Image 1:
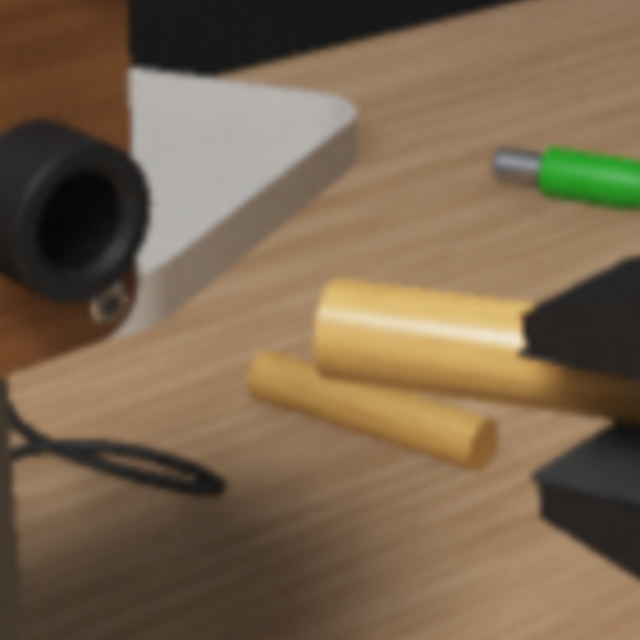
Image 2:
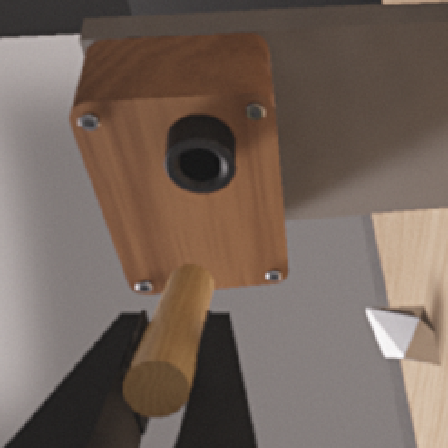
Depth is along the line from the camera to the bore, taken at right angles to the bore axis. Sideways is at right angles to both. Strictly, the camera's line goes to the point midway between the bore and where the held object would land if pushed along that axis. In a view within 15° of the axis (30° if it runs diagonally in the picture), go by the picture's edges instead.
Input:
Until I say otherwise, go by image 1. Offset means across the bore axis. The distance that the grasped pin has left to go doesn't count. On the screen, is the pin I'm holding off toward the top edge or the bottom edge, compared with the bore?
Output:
top
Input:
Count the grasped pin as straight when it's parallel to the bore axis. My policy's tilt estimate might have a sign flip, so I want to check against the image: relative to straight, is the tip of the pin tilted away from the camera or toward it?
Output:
The tip is tilted toward the camera.
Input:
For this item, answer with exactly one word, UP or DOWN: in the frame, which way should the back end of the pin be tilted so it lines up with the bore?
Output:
DOWN
